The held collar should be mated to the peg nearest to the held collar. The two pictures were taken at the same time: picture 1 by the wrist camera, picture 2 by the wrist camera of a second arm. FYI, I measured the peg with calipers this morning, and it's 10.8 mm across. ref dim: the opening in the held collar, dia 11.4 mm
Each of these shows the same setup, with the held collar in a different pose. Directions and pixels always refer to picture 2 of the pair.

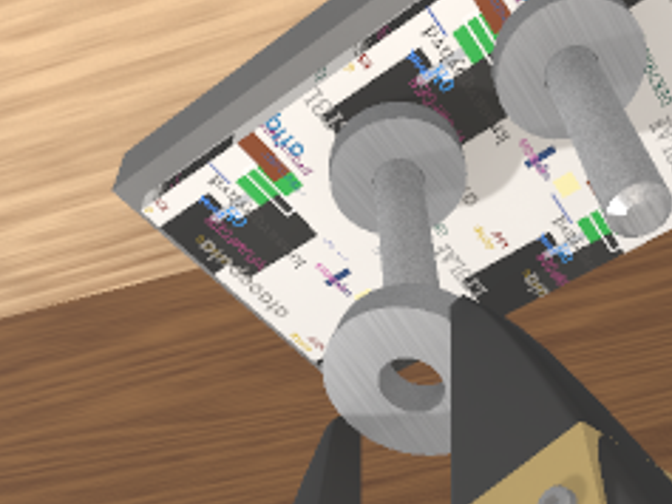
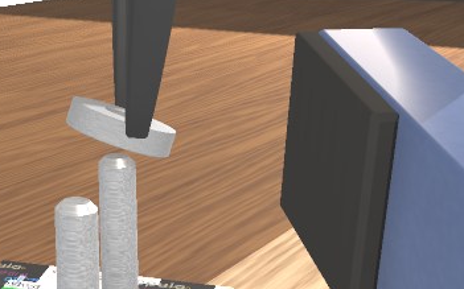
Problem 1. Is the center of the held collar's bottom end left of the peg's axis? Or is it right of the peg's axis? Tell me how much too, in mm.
0 mm

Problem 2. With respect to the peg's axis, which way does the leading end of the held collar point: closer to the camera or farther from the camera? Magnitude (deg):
6° closer

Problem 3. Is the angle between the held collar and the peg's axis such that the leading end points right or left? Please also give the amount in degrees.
19° left

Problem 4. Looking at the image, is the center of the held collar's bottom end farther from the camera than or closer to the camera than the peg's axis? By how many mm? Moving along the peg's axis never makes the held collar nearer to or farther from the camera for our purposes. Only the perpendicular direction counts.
0 mm
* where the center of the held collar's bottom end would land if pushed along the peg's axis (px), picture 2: (116,156)

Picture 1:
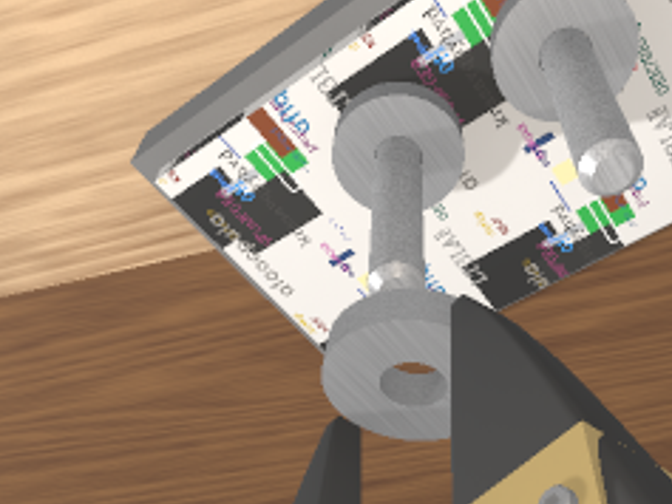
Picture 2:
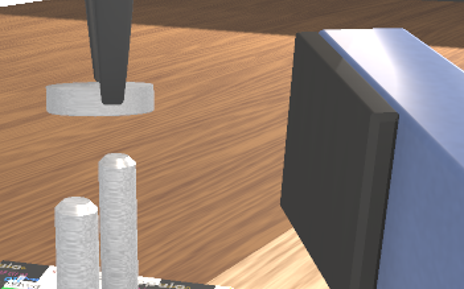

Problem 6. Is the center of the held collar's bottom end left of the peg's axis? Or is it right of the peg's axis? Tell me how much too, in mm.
4 mm left

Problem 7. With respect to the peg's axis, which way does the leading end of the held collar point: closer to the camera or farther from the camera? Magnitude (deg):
7° closer

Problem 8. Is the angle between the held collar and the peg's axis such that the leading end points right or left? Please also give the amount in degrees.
0°
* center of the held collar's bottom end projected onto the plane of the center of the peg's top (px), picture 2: (101,156)

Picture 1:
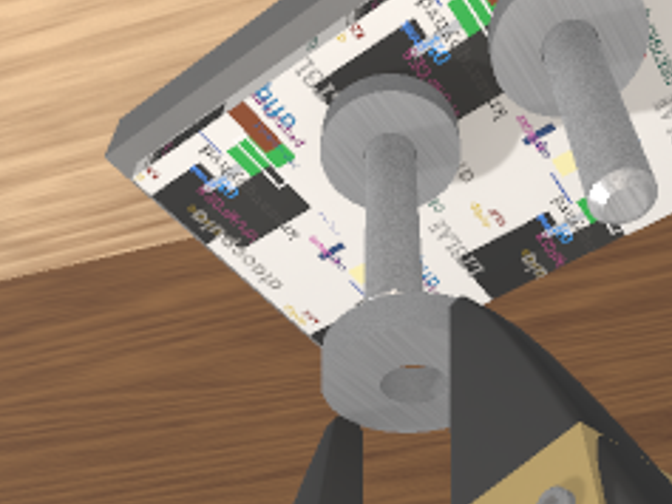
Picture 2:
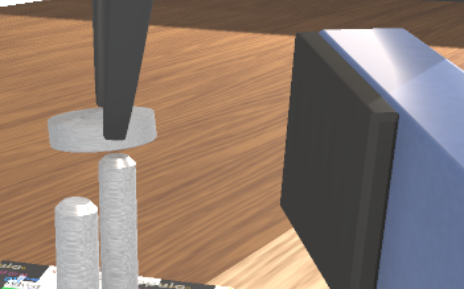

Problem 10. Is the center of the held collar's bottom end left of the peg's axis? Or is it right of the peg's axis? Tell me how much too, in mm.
4 mm left

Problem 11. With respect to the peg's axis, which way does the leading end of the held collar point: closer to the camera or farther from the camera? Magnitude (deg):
3° closer

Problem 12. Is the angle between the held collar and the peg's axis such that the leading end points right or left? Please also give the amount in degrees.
5° right
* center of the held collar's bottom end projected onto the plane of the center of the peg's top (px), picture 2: (103,156)
